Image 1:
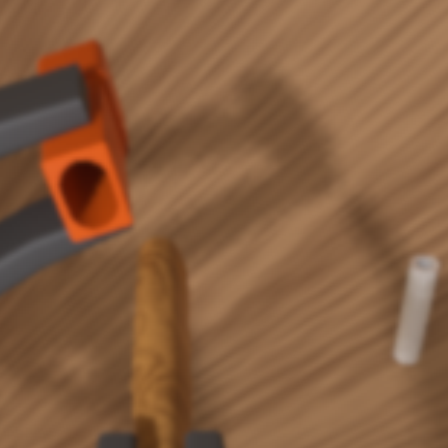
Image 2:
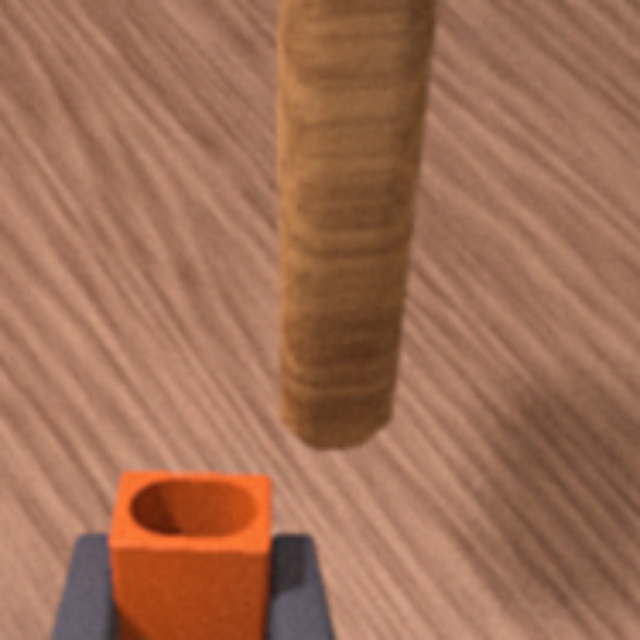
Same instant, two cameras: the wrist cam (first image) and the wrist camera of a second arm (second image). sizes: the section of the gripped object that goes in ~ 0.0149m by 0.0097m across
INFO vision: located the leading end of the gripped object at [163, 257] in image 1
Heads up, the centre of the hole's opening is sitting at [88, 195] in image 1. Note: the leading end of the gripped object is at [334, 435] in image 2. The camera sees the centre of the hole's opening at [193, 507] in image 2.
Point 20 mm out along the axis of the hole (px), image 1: [91, 243]
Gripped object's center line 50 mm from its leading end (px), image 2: [357, 25]

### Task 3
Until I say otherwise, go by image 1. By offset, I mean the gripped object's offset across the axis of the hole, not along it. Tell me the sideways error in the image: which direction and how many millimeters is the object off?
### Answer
Right, 15.1 mm

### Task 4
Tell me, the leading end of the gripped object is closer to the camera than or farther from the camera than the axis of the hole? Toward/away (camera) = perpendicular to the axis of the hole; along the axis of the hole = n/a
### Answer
Farther

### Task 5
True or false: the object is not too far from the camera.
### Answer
False

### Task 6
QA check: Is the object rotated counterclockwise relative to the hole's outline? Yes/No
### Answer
Yes
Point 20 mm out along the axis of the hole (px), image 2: [190, 371]
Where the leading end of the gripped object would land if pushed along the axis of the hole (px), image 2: [332, 455]
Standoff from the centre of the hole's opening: 3.3 mm

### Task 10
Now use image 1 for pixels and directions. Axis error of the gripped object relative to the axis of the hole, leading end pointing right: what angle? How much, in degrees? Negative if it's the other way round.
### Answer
+5

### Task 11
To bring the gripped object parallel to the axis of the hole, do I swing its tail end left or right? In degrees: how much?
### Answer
Right, 5 deg
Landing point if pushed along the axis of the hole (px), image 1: [162, 249]

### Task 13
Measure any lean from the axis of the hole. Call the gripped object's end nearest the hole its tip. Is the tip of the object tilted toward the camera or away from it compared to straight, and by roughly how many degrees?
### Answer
Away from the camera, 2°

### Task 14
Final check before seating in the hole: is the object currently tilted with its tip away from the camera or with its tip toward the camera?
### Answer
It is tilted with its tip 2° away from the camera.
